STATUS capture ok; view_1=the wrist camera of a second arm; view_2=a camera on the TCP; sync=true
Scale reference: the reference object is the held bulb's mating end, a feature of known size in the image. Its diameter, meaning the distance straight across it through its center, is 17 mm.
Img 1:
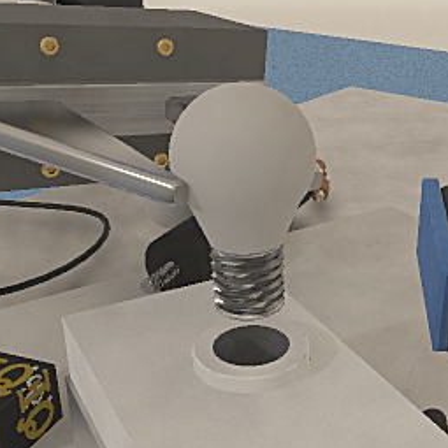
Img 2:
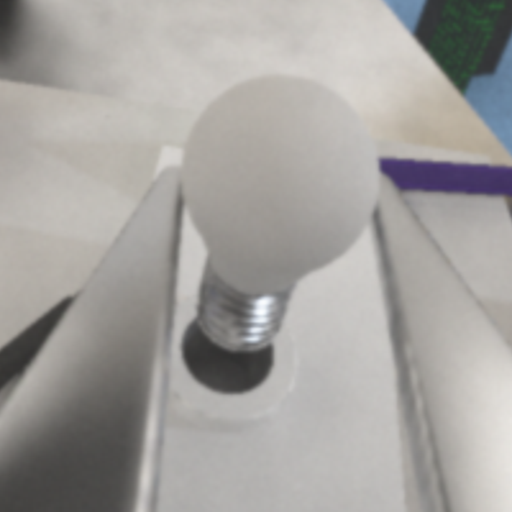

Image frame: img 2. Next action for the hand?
It's lined up and straight, so guide it straight in.
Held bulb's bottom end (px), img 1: [249, 304]
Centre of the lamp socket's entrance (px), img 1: [251, 344]
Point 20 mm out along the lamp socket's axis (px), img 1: [248, 270]
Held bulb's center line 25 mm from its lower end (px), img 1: [245, 205]
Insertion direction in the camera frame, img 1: [0.00, 0.92, 0.40]
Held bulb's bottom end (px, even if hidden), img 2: [239, 312]
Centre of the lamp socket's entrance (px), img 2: [228, 349]
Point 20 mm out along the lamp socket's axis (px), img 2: [246, 283]
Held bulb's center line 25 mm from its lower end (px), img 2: [265, 222]
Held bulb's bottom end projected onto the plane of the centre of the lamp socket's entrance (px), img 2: [228, 348]
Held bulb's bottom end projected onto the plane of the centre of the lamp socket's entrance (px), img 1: [251, 345]
